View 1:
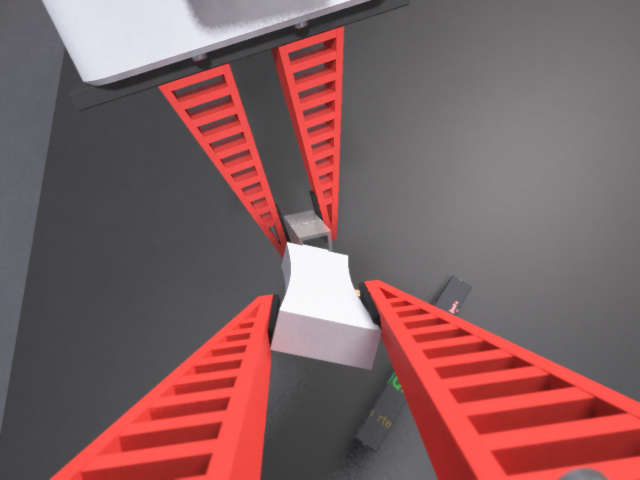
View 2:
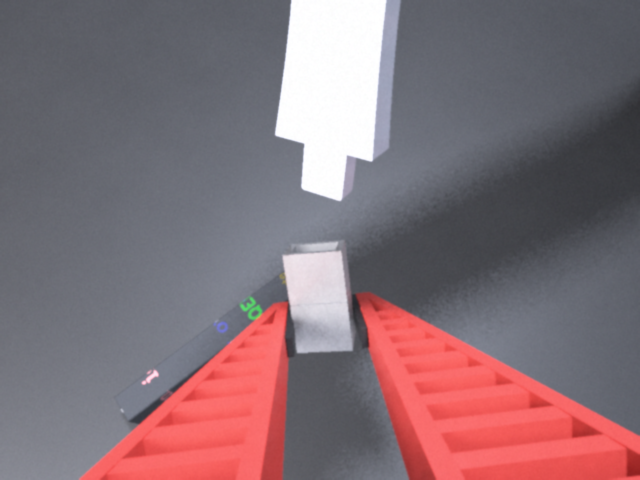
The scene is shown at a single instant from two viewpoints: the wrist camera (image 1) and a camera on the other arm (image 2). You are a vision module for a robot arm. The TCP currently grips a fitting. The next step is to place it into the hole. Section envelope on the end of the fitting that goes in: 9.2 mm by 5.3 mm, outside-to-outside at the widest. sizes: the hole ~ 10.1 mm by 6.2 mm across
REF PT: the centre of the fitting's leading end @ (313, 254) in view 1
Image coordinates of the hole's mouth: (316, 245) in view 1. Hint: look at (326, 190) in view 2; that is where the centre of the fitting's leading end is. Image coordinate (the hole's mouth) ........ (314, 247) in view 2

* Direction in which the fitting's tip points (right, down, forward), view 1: [-0.05, -0.20, 0.98]
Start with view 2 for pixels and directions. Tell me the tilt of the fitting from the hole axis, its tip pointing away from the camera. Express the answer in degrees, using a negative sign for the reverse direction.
17
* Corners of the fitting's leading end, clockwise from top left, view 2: (303, 188), (314, 181), (350, 192), (340, 200)
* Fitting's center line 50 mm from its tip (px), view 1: (319, 297)
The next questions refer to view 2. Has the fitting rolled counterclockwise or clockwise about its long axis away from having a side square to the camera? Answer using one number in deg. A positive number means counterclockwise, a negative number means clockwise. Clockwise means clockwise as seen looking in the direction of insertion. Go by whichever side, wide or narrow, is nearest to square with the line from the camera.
-25
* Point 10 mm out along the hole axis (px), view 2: (309, 204)
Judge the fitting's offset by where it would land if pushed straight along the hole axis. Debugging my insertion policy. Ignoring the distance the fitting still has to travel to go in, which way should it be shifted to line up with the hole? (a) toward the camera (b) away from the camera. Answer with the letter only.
b
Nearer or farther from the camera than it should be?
nearer
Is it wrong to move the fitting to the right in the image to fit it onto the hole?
Yes
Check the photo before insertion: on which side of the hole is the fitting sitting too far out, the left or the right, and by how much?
The right, 4.2 mm
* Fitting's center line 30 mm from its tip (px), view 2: (342, 38)
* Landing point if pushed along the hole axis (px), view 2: (334, 250)
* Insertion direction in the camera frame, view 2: [0.12, 0.96, 0.25]
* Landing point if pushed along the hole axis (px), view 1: (303, 239)
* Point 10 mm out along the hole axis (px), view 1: (324, 255)
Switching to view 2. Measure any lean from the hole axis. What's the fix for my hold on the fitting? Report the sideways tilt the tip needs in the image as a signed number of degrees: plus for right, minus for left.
11°
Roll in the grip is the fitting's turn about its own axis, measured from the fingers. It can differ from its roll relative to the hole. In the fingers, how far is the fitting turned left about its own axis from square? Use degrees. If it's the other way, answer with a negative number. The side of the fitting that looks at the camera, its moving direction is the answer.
21
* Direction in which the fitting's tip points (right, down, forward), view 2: [-0.08, 0.85, 0.52]
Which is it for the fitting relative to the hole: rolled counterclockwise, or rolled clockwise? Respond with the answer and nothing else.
Clockwise
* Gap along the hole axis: 13.2 mm
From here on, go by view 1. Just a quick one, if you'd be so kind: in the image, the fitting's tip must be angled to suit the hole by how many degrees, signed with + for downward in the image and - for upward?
-13°
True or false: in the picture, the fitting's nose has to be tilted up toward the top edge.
True
